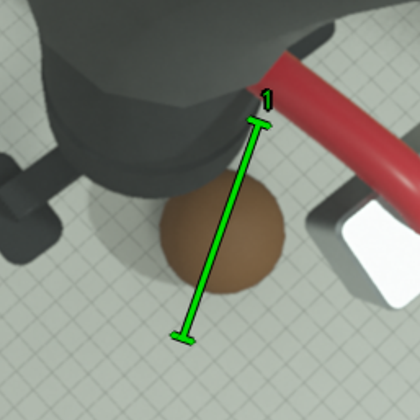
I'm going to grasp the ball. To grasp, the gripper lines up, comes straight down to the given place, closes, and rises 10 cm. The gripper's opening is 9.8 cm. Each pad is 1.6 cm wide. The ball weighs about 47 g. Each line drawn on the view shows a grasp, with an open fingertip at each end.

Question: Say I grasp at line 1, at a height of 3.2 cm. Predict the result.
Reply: It's held firmly, and lifts cleanly.
